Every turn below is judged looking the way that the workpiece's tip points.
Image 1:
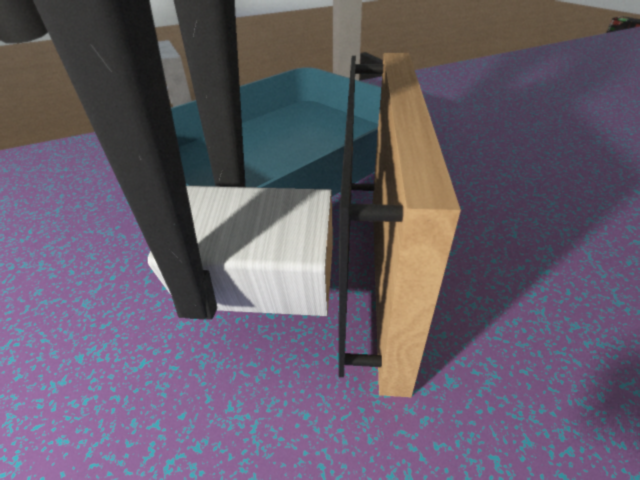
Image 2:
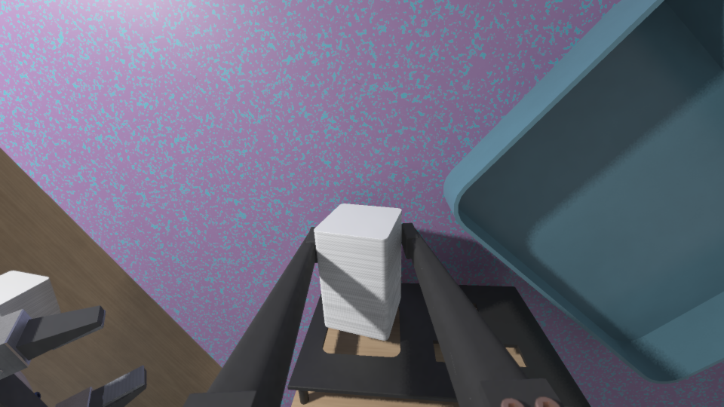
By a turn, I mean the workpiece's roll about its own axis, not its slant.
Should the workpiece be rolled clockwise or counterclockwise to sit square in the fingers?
Counterclockwise
